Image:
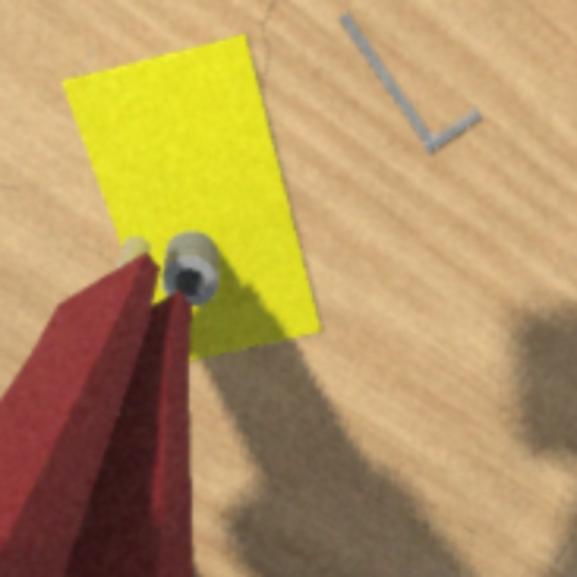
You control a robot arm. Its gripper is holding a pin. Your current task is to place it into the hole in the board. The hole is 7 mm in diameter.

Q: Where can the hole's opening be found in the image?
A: (190, 282)
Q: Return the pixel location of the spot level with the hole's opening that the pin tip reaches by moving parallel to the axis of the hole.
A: (141, 227)
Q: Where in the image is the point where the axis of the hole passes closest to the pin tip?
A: (188, 303)
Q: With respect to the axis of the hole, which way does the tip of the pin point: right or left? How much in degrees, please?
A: Hard to tell from this view: somewhere between 35° left and 14° right. I'd look again from closer, or from another side.
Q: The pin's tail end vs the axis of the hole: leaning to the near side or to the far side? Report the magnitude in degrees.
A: Unclear from this view: somewhere between 21° to the near side and 36° to the far side. I'd look again from closer, or from another side.
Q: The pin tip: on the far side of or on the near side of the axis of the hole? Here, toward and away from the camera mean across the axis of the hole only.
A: near side
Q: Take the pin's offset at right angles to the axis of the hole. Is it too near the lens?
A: Yes
